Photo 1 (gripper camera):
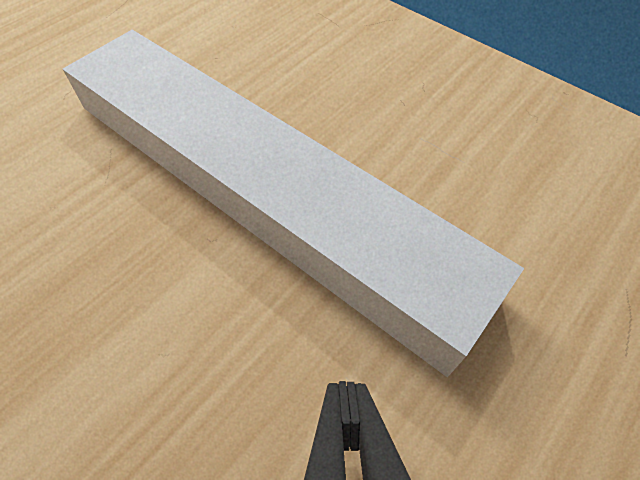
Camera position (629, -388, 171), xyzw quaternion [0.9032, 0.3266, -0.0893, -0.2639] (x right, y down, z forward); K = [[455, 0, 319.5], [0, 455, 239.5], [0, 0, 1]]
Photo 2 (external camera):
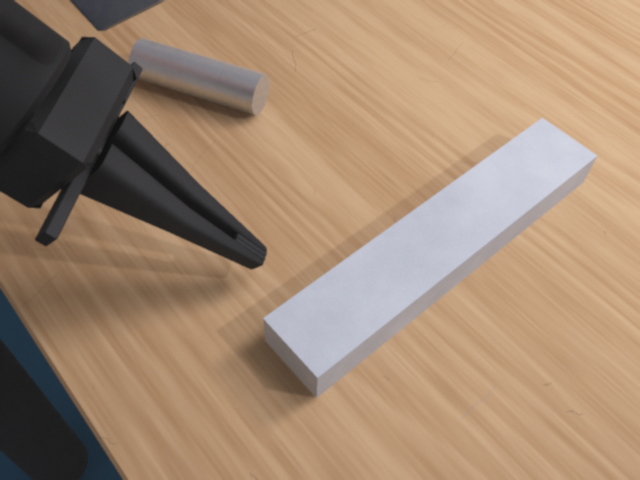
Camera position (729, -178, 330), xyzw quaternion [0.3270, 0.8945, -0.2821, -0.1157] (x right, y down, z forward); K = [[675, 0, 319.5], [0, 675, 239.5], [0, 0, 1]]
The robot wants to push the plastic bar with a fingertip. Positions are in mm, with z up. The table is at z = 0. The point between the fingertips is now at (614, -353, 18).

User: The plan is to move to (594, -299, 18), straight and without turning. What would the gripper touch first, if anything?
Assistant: The plastic bar

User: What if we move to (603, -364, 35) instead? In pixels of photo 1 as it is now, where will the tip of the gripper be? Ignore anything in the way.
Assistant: (298, 386)

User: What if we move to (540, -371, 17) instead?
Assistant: (158, 303)

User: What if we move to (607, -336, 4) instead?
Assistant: (358, 355)
